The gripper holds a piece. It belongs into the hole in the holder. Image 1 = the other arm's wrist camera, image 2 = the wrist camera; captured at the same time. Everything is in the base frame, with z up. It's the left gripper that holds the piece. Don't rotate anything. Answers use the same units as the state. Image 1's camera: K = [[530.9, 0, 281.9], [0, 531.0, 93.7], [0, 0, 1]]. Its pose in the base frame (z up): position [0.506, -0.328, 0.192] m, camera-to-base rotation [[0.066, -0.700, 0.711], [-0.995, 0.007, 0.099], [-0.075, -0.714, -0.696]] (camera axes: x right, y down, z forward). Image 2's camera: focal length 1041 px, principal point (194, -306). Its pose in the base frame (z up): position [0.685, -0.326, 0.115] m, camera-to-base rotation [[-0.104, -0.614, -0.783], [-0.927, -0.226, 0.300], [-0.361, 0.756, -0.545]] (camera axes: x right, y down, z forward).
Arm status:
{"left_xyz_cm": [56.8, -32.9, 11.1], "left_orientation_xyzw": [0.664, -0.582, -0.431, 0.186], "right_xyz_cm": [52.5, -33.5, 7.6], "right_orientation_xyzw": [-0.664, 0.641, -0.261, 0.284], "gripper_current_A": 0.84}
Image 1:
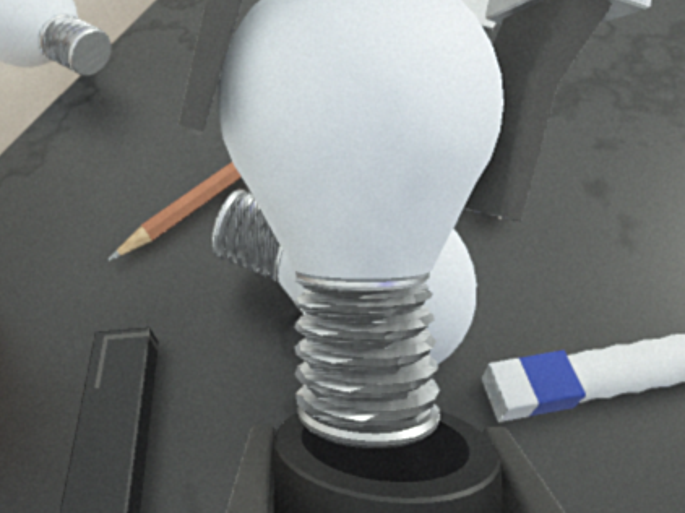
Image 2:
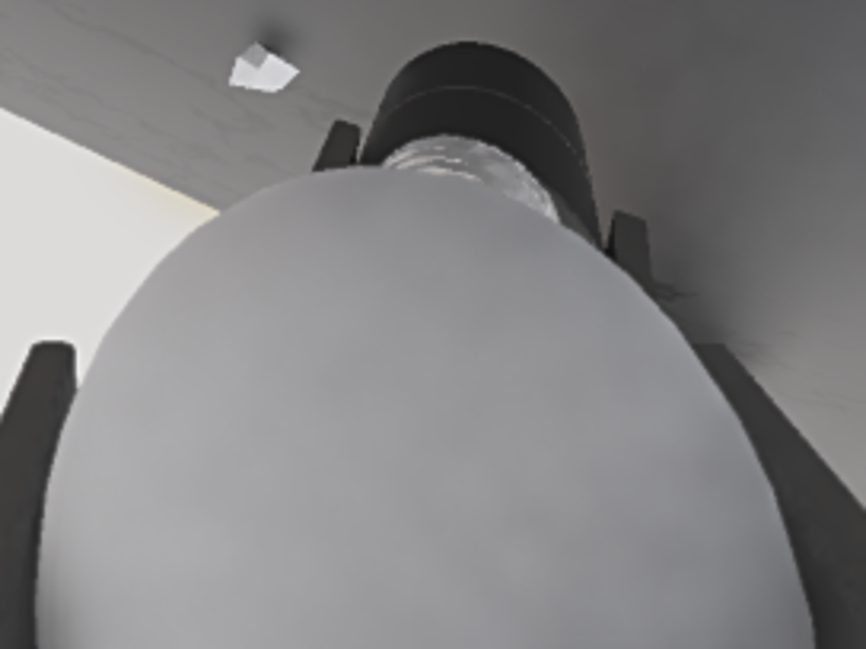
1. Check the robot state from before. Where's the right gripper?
[52.5, -33.5, 7.6]
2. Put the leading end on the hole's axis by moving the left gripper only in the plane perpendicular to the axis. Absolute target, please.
[56.4, -33.1, 11.7]
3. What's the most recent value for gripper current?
0.84 A
